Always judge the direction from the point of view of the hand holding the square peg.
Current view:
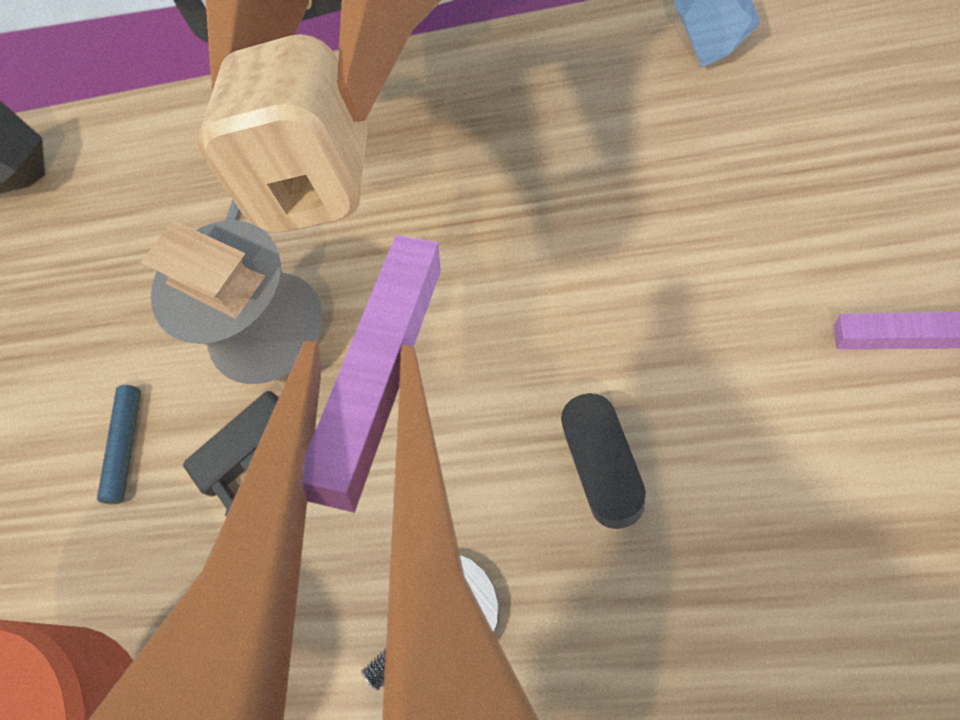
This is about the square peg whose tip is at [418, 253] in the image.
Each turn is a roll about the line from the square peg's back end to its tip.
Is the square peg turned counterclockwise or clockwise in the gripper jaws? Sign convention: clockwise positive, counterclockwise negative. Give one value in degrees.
-7.5

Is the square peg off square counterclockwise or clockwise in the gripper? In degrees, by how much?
7.5° counterclockwise
